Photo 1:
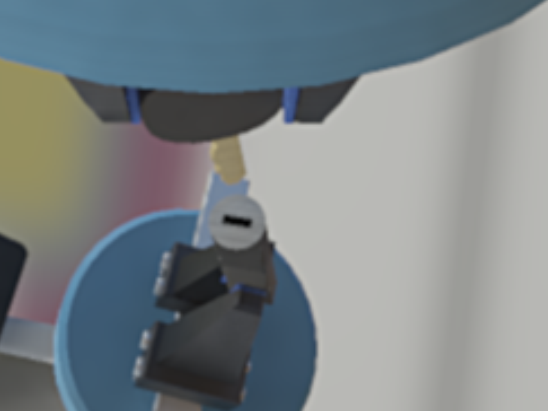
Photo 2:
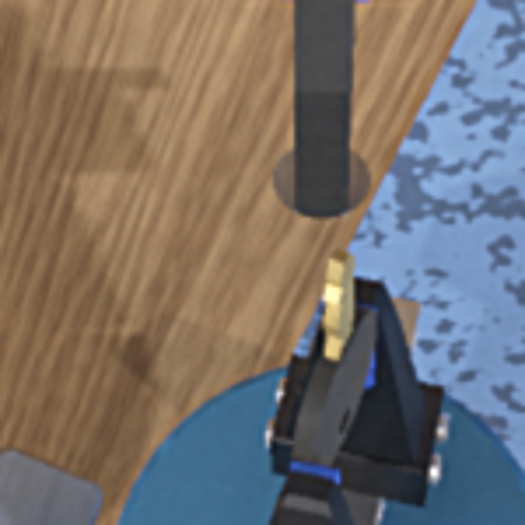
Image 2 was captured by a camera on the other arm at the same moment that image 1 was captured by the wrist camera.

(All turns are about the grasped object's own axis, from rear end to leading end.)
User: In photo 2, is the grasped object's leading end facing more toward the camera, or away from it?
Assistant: Toward
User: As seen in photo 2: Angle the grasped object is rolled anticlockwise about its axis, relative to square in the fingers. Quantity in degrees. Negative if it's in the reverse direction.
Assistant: -10
